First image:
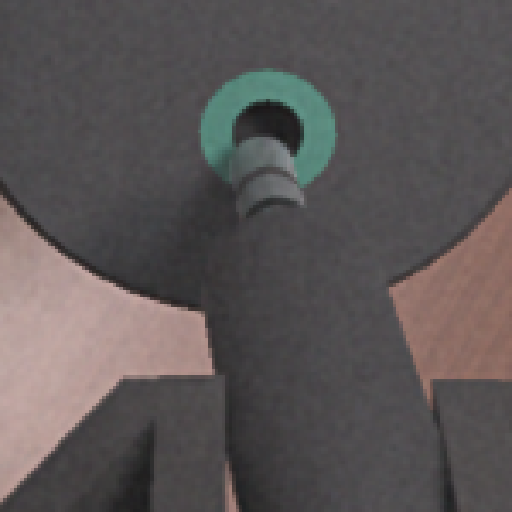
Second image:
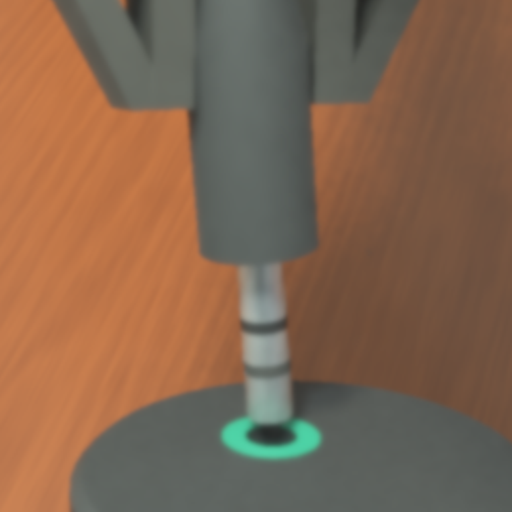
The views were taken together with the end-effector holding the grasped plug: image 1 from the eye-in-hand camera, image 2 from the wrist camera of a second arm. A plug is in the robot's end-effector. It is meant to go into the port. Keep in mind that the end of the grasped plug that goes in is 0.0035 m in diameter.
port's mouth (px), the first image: (267, 133)
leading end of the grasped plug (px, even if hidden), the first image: (259, 161)
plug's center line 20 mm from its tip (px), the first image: (309, 356)
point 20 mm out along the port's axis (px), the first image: (276, 321)
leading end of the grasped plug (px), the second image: (270, 419)
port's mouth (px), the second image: (271, 436)
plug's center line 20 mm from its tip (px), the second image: (253, 167)
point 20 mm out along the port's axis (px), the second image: (278, 178)
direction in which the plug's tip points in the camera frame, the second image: [0.07, 0.96, 0.28]
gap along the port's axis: 1 mm
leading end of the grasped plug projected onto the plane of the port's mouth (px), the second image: (270, 428)
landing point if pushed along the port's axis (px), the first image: (259, 156)
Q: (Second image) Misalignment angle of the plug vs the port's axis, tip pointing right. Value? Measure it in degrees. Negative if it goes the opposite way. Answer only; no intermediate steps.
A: 5.2
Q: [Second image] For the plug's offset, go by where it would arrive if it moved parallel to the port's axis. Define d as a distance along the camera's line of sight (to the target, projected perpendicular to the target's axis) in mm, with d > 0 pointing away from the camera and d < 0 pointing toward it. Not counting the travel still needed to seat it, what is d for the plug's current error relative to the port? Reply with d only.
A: 1
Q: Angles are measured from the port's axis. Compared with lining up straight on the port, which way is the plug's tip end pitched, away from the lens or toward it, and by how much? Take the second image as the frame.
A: Away from the lens, 2.0°
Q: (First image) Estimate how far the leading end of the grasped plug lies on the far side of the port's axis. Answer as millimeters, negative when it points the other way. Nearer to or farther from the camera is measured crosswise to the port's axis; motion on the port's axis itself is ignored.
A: 1
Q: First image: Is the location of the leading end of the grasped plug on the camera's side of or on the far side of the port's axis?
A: far side
